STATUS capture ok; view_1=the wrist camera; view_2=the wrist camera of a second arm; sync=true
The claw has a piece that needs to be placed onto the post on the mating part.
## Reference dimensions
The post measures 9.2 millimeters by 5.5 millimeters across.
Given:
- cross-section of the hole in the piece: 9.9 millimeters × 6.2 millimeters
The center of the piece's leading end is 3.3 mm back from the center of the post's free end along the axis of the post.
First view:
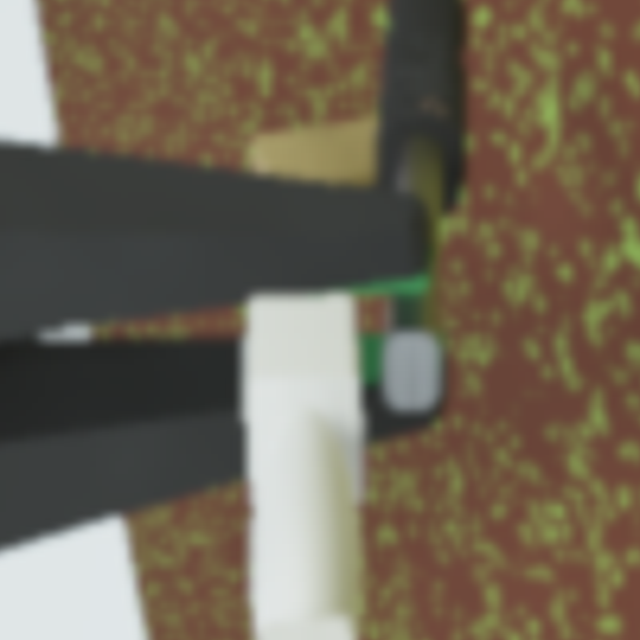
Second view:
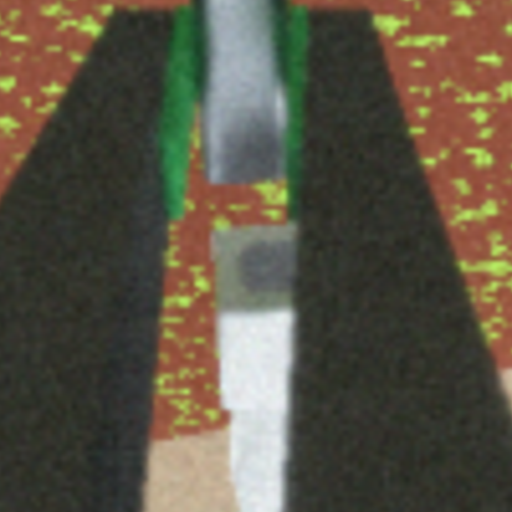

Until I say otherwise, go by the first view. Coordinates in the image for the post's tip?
[411, 371]
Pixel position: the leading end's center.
[303, 358]
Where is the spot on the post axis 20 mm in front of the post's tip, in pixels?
[407, 468]
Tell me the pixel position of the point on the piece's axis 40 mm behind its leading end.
[306, 571]
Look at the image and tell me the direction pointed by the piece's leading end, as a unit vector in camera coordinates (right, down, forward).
[-0.06, -0.58, 0.82]
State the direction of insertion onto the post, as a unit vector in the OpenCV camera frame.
[0.00, -0.57, 0.82]
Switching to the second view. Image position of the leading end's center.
[288, 265]
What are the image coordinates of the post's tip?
[247, 163]
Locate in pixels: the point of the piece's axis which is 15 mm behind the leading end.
[288, 349]
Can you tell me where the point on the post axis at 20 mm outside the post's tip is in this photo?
[252, 288]
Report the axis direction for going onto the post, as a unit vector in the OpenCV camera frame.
[0.00, -0.77, -0.64]
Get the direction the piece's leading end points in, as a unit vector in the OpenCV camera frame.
[0.01, -0.73, -0.69]
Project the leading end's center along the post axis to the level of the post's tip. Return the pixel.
[287, 243]
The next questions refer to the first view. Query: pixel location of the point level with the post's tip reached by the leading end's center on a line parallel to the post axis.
[305, 343]
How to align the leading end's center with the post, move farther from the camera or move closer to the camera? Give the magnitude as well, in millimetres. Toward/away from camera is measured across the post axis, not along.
farther, 2 mm
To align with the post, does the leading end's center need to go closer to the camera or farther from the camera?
farther
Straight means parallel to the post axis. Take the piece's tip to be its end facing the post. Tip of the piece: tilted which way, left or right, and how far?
3.9° to the left
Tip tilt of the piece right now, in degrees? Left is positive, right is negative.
+3.9°
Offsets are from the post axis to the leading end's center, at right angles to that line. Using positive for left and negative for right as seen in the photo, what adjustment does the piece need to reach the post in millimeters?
-11 mm
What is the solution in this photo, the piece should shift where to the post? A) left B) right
B
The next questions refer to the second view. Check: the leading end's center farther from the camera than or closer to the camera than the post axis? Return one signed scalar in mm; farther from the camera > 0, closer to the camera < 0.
-11
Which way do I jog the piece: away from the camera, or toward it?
away
